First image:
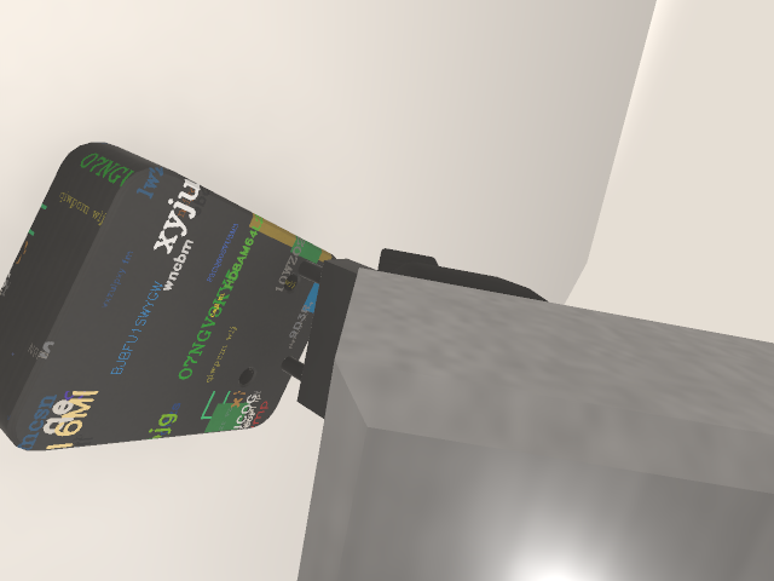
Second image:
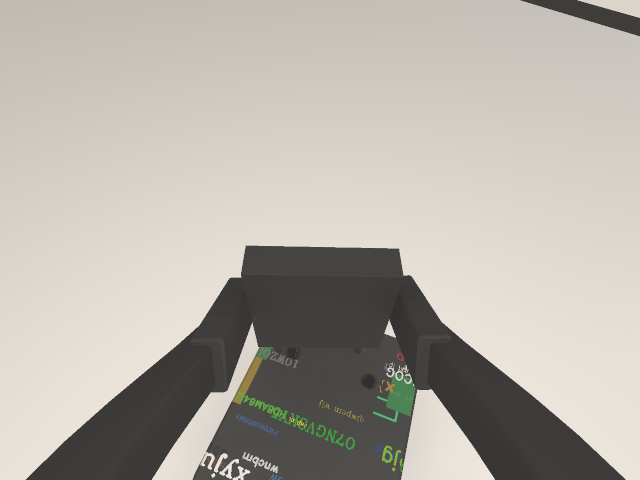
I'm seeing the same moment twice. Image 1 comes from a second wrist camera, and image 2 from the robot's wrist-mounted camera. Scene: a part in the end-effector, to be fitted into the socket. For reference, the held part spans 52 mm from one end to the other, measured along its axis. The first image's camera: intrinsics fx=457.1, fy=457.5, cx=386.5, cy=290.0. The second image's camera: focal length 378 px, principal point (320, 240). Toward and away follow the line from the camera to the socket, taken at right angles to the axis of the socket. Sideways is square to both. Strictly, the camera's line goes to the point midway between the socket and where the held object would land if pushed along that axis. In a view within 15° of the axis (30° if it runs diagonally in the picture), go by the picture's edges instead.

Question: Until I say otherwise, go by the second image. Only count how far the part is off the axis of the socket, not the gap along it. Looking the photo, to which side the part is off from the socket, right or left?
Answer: Left

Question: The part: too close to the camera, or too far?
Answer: Too far

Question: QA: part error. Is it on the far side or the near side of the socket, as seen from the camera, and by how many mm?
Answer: Far side, 4 mm

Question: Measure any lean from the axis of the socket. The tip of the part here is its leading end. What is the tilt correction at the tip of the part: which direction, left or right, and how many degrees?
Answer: Left, 3°

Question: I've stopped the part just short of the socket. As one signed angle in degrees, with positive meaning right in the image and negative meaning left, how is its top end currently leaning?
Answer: -3°

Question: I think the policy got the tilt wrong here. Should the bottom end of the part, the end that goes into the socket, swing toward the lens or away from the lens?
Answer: toward

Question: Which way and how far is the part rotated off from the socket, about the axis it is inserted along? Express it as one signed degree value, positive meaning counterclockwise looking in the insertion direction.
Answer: +20°

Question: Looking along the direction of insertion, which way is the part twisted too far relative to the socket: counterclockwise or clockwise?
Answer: counterclockwise
